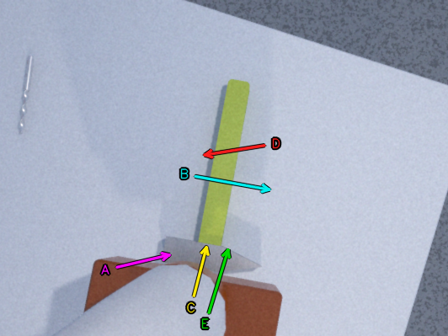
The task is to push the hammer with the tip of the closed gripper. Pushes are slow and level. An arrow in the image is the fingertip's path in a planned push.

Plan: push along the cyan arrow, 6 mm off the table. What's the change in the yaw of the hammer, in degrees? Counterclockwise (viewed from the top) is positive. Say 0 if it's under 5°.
-47

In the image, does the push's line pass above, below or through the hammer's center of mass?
Above it

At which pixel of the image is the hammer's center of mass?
(206, 245)
